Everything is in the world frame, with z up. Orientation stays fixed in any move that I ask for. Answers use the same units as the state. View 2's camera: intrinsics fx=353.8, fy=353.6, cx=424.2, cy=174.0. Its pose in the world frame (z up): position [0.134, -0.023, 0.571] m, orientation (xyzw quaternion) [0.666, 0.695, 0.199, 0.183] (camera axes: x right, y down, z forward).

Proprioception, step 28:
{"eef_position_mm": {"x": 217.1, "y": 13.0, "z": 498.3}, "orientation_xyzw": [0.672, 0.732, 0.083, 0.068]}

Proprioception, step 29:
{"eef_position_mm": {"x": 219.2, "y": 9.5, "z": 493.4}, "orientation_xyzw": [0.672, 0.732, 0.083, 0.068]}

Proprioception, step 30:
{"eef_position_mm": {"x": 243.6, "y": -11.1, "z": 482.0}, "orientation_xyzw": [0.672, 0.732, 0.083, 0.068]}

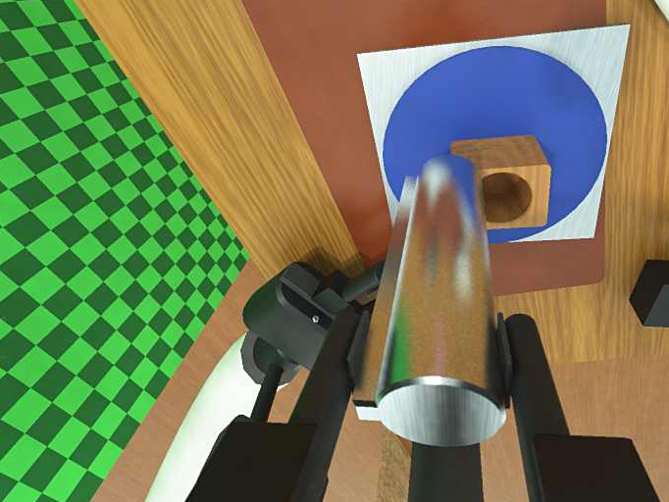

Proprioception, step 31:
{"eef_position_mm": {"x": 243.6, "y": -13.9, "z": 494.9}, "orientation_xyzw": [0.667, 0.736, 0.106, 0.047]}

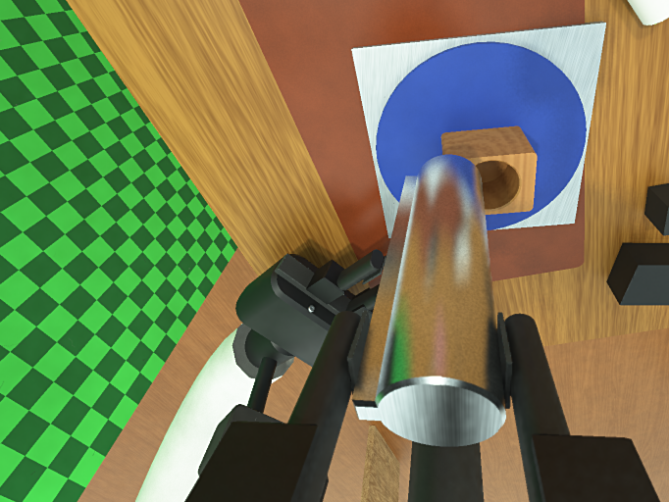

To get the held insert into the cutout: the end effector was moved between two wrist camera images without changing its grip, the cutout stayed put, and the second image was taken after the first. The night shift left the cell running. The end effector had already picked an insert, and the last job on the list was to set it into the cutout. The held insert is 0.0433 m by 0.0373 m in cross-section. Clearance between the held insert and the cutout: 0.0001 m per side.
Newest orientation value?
[0.667, 0.736, 0.106, 0.047]
